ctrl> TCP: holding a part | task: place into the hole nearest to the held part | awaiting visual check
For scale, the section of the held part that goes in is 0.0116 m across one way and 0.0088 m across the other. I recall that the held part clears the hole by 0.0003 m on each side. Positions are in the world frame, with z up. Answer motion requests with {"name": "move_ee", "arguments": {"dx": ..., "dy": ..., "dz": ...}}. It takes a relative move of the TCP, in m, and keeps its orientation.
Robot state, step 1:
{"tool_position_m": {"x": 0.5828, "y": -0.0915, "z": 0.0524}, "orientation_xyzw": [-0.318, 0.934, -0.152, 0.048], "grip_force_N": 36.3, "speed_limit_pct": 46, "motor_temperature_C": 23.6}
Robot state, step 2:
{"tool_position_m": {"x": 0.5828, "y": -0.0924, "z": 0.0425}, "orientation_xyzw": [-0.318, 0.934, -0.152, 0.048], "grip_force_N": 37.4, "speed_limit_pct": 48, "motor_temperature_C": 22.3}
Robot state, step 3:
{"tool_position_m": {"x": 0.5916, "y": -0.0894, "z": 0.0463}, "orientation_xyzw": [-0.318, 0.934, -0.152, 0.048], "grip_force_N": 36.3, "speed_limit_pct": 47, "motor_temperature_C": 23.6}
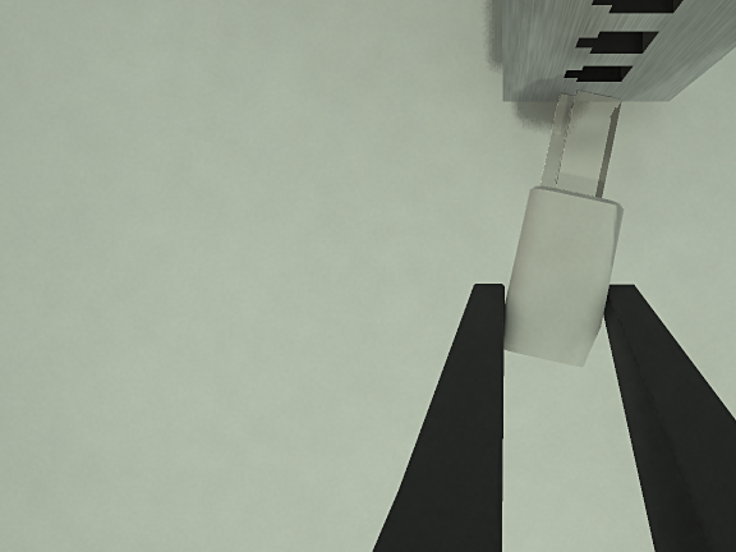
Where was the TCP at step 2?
{"x": 0.5828, "y": -0.0924, "z": 0.0425}
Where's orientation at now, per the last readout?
[-0.318, 0.934, -0.152, 0.048]
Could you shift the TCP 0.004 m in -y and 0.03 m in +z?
{"name": "move_ee", "arguments": {"dx": 0.0000, "dy": -0.0040, "dz": 0.0300}}
